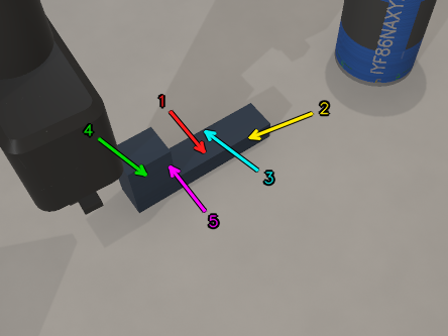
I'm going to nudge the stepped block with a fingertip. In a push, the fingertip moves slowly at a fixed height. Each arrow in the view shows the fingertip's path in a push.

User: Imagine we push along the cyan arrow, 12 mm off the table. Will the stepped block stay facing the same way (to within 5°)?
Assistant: No.
